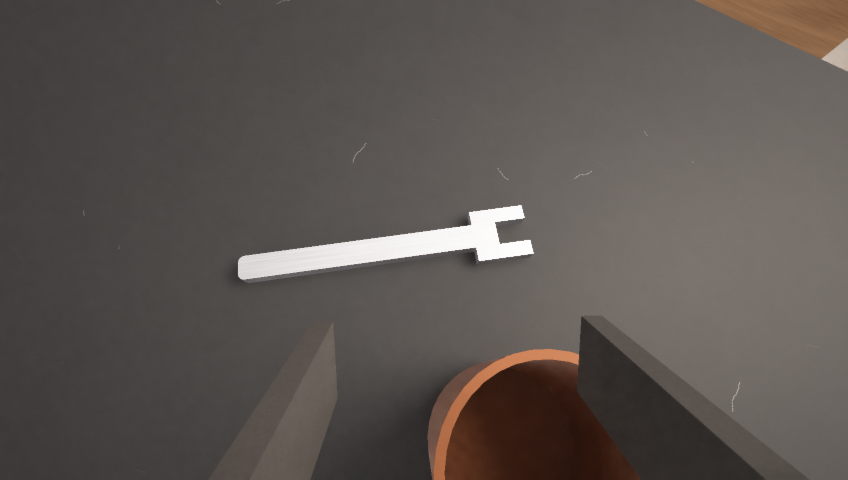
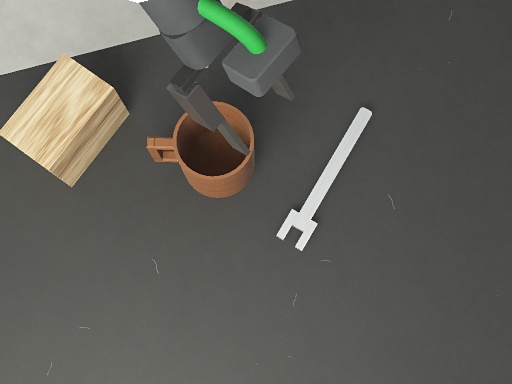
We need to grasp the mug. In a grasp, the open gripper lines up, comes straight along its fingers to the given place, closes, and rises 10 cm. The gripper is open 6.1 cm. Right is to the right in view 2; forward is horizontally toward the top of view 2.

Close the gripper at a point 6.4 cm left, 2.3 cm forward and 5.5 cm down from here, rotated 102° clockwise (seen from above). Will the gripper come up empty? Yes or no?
No
